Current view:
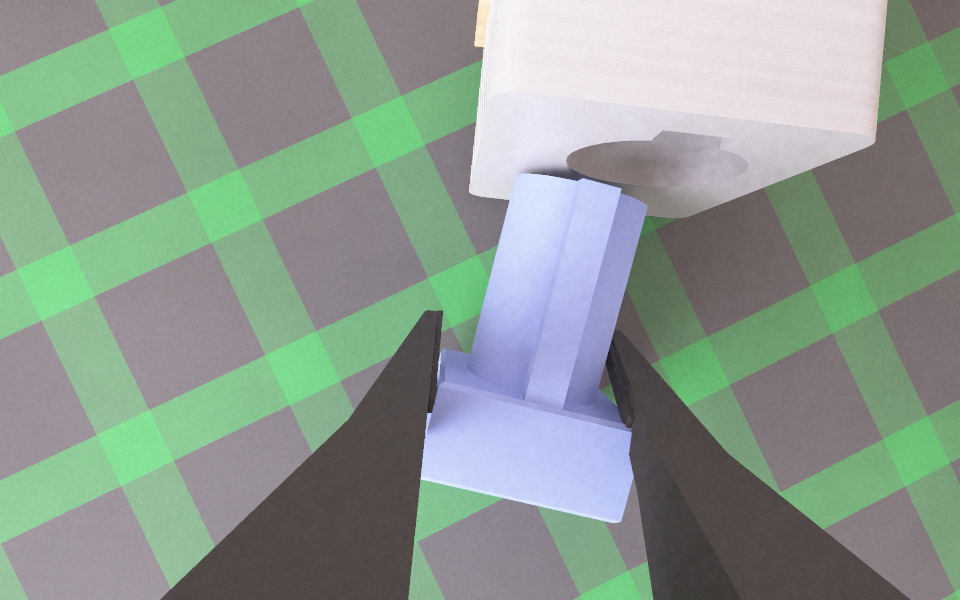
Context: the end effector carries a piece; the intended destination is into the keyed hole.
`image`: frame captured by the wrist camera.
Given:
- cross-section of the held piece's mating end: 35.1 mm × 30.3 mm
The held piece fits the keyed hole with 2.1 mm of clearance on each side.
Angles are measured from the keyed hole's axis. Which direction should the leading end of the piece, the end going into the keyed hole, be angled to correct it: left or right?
left

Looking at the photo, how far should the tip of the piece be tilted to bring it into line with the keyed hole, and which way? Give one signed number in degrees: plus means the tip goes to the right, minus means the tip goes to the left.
-9°

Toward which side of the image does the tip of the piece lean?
Right

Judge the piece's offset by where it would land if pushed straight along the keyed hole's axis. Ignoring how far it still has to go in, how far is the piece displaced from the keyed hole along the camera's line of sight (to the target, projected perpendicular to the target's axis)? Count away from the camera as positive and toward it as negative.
+15.3 mm

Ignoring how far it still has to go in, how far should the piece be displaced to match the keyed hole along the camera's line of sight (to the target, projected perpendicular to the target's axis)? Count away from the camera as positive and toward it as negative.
-15.3 mm

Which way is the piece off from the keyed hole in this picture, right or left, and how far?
Left, 14.5 mm

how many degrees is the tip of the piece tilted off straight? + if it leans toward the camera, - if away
+4°
